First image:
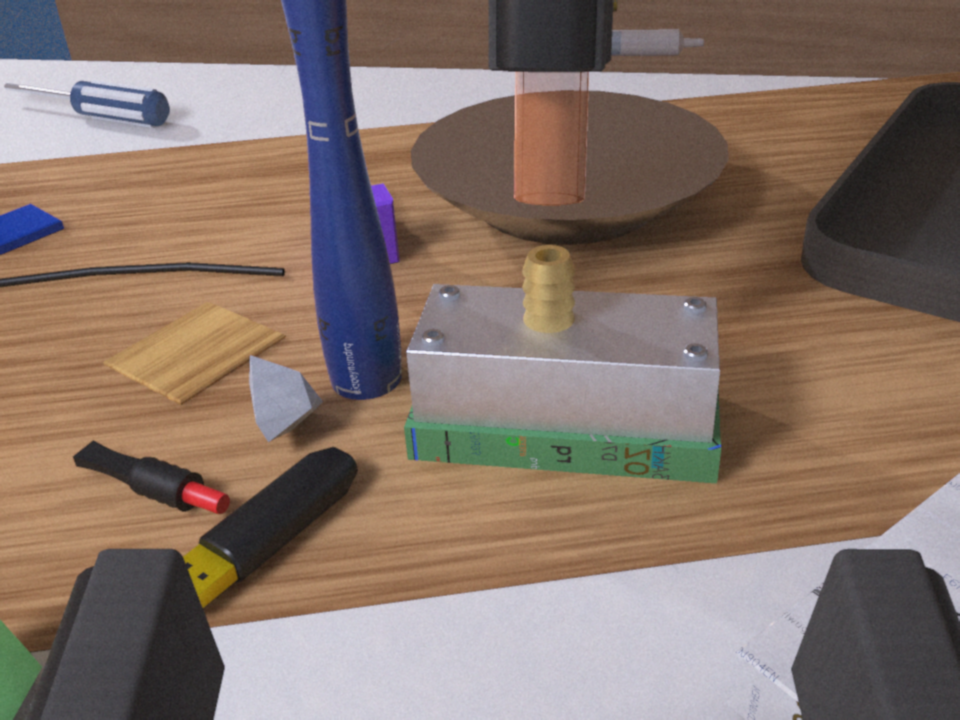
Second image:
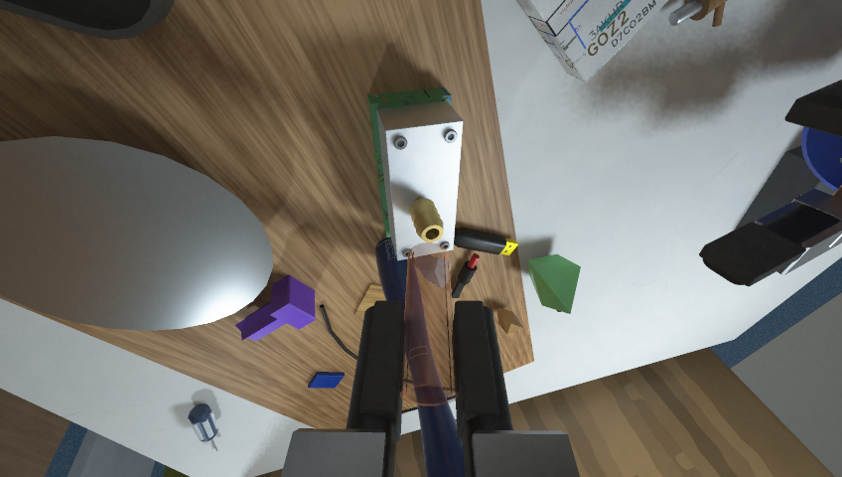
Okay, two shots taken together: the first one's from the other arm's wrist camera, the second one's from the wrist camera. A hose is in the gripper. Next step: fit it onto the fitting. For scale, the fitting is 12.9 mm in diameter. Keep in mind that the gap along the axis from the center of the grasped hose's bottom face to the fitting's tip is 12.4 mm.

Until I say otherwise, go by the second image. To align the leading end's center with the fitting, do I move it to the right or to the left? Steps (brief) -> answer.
Leading end at (428, 256), fitting at (432, 234)
Gap along the axis ≈ 12.4 mm
Pushed straight on, it lands at (420, 236)
Its miss has a component of 11.8 px to the left
Scale that way ≈ 2.27 px/mm
Offset = 11.8 / 2.27 = 5.2 mm
=> Right
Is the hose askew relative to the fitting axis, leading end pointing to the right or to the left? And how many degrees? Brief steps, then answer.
Leading end at (428, 256)
50 mm back along its center line: (428, 378)
If it were straight, that would be at (472, 372)
The difference has a component of 42.2 px to the left
At about 3.32 px/mm, that's 42.2 / 3.32 = 12.7 mm
Its rear end leans asin(12.7 / 50) = 15° that way, so its leading end points to the right
=> Right, 15 deg
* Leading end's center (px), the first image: (549, 198)
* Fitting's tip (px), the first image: (548, 255)
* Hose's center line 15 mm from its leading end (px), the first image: (550, 134)
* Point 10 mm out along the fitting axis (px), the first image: (548, 217)
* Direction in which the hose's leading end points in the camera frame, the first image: [0.00, 0.94, 0.34]
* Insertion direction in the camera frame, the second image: [-0.25, -0.66, 0.70]
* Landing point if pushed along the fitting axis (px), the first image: (549, 244)
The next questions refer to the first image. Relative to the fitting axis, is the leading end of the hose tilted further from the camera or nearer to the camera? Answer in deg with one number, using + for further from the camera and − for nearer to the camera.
-15
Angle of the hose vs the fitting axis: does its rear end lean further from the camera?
Yes
